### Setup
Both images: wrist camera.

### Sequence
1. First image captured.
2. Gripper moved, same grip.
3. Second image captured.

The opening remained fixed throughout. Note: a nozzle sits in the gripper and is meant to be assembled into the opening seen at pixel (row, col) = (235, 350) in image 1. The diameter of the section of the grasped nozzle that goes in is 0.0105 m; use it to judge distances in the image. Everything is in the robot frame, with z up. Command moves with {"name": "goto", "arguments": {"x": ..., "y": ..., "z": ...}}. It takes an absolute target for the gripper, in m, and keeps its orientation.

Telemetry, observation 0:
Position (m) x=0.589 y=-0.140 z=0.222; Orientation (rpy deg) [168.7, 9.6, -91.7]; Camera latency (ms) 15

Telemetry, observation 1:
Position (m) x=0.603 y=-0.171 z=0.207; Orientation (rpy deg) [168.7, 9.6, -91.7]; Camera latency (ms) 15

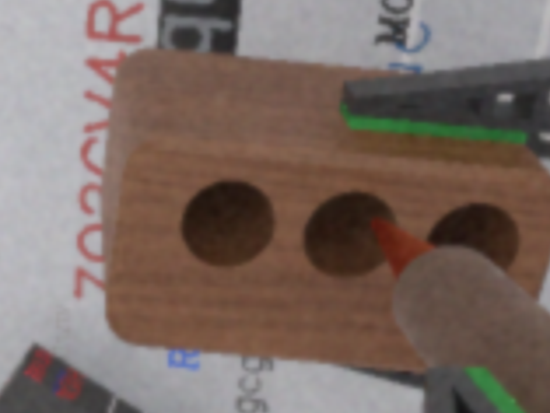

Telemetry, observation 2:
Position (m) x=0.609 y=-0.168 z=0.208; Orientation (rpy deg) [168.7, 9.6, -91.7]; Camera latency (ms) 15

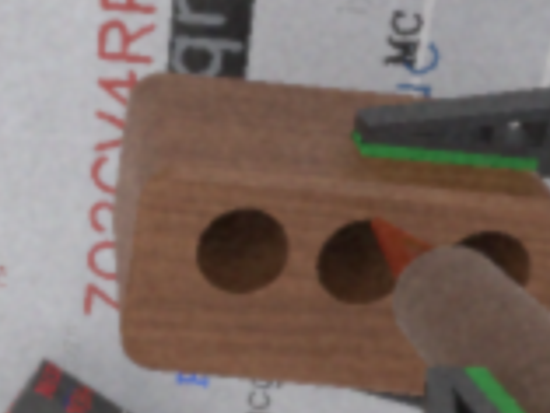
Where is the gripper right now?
x=0.609 y=-0.168 z=0.208
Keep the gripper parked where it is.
{"name": "goto", "arguments": {"x": 0.609, "y": -0.168, "z": 0.208}}
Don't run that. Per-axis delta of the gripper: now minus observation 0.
x=0.020 y=-0.028 z=-0.014
